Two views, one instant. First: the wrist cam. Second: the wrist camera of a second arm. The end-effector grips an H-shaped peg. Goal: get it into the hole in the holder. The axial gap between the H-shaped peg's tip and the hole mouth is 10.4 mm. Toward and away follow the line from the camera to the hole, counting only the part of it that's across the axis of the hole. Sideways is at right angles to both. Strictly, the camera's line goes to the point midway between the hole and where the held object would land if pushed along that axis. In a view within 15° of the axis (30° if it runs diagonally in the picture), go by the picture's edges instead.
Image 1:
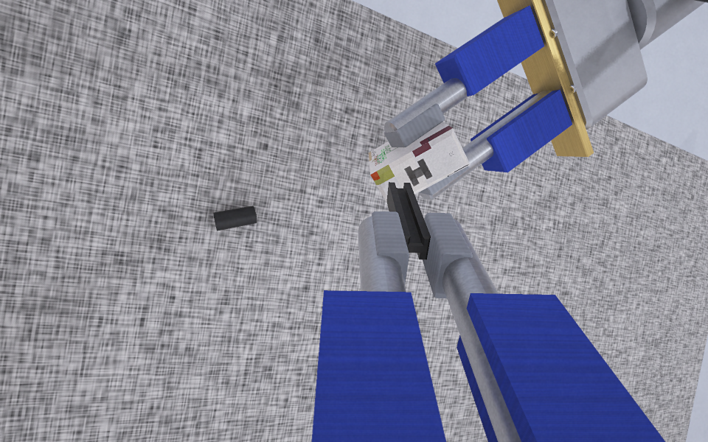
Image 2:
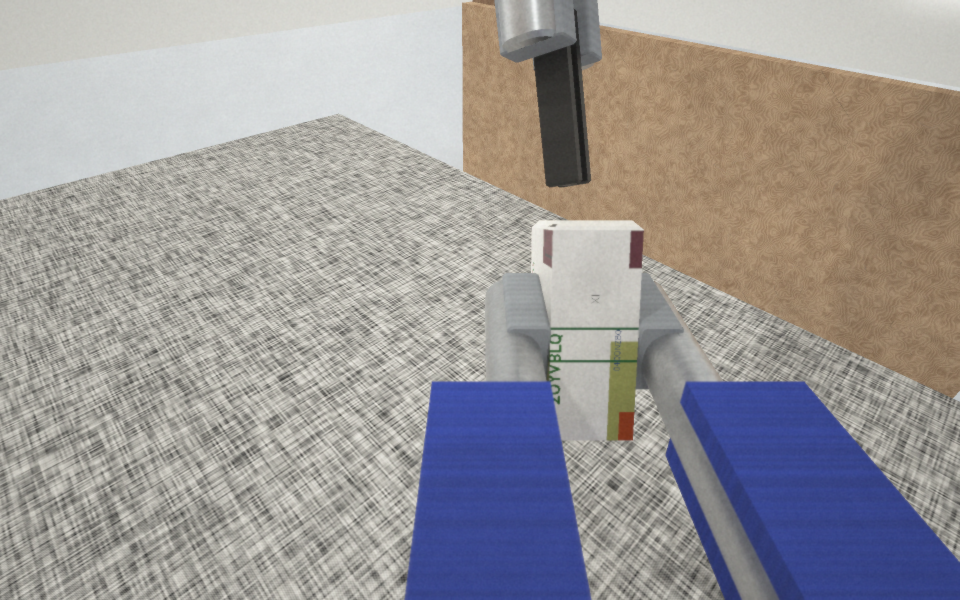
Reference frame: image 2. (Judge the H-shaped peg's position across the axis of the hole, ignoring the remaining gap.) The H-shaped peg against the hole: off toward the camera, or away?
away

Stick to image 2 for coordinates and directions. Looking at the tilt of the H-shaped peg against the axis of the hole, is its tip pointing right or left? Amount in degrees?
right, 6.9°

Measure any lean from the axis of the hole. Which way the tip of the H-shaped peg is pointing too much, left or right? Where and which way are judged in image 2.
It points too much to the right.

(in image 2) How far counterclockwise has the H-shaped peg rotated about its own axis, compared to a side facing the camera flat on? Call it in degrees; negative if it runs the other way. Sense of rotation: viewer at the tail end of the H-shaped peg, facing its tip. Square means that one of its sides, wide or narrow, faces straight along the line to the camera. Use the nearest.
-22.4

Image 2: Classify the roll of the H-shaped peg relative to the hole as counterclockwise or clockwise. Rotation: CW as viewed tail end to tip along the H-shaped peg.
clockwise

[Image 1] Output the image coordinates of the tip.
[398, 191]

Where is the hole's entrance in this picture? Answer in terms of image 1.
[418, 172]

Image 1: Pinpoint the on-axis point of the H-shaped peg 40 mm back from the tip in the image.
[410, 234]

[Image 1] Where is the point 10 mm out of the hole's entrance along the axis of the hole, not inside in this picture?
[421, 178]

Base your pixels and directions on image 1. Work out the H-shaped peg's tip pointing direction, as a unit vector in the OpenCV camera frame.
[-0.02, -0.49, 0.87]

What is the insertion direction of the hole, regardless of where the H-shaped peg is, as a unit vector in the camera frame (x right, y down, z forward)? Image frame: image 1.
[0.02, -0.39, 0.92]

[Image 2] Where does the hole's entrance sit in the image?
[576, 220]

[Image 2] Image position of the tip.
[569, 185]

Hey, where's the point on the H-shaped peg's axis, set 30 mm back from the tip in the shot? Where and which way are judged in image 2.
[559, 81]

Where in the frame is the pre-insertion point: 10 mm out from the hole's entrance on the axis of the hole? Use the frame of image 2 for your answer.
[577, 183]

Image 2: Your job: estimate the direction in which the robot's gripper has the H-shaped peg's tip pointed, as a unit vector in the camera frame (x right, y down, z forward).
[0.12, 0.98, 0.13]

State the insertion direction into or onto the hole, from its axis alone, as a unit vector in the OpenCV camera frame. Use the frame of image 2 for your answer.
[0.00, 0.99, 0.16]

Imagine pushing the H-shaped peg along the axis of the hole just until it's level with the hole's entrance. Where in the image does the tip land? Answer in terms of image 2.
[568, 220]

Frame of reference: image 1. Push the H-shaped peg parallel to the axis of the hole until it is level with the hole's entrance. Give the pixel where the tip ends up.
[396, 185]

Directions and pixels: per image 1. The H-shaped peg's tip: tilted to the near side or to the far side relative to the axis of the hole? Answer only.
near side
